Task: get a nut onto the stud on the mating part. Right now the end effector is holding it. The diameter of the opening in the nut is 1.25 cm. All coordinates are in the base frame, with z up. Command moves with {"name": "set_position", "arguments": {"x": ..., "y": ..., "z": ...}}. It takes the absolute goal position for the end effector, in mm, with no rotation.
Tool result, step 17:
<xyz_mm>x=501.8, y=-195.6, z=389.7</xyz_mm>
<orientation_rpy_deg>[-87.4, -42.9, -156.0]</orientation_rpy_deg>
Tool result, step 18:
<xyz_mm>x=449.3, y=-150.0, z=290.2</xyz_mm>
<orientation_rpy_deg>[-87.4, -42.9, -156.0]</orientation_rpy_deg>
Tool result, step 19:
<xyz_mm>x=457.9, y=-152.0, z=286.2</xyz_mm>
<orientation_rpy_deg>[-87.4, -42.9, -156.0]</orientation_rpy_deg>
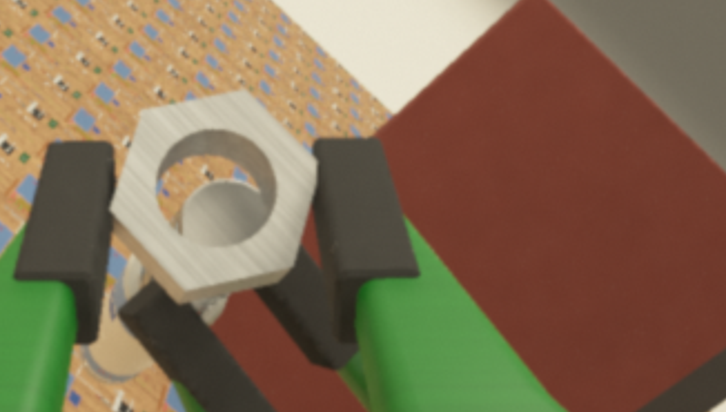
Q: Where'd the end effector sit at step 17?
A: x=501.8, y=-195.6, z=389.7
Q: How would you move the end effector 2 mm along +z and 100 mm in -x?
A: {"name": "set_position", "arguments": {"x": 357.9, "y": -152.0, "z": 288.2}}
